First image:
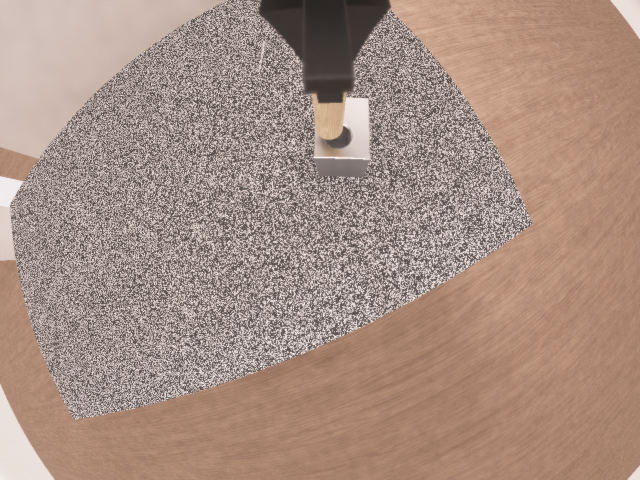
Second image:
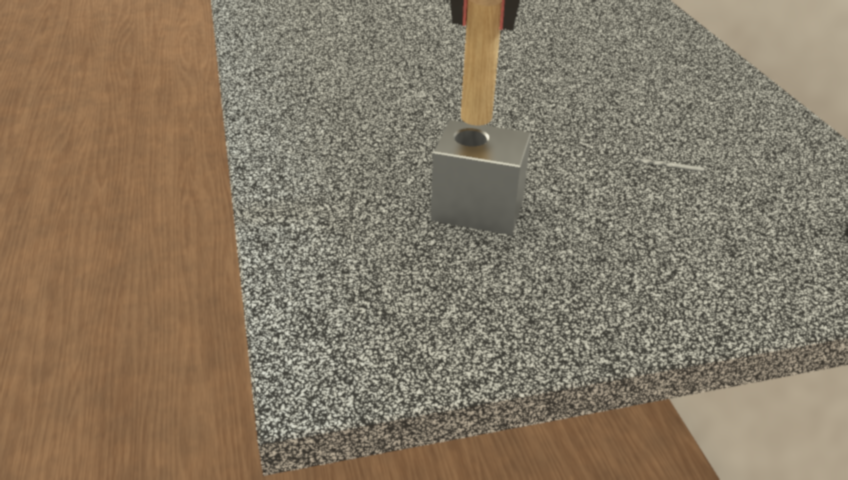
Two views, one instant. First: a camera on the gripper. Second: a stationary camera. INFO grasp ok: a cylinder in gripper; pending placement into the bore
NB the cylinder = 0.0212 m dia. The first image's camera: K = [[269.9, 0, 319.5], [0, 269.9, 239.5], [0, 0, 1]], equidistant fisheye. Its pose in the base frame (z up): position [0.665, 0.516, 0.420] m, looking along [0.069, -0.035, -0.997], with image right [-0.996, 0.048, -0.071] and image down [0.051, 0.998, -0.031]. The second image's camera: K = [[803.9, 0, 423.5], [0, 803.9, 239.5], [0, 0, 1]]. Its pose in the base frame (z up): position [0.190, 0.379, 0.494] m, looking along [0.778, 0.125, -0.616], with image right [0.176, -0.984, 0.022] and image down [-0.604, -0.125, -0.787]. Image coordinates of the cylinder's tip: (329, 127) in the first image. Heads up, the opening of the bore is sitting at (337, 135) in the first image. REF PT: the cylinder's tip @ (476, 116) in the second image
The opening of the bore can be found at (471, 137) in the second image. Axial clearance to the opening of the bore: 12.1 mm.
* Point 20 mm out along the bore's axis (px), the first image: (337, 124)
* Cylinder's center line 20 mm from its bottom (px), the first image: (329, 115)
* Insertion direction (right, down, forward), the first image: [0.07, 0.03, 1.00]
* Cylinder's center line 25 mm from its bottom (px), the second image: (479, 84)
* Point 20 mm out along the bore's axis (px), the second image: (472, 110)
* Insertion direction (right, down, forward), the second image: [-0.02, 0.79, 0.62]
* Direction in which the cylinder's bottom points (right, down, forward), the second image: [-0.02, 0.76, 0.65]
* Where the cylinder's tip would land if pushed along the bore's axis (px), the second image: (475, 132)
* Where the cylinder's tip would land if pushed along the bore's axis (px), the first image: (329, 133)
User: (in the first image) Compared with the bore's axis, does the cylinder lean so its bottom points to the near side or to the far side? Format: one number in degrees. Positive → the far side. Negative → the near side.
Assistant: -1
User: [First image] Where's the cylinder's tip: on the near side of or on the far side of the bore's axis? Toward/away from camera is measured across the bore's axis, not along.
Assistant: Far side
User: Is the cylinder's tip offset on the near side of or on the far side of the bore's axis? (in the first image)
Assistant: Far side
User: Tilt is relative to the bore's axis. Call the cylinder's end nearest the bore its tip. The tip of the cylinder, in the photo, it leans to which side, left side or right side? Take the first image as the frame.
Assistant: left
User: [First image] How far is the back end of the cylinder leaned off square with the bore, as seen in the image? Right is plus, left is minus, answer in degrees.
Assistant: 2°
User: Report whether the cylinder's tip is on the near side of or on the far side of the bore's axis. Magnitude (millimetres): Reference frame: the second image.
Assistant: Far side, 6.4 mm
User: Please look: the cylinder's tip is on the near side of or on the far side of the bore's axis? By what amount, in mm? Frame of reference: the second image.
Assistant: Far side, 6.4 mm
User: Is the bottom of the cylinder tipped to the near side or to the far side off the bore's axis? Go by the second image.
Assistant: Far side
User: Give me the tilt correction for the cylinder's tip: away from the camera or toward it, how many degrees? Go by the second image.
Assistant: Toward the camera, 2°
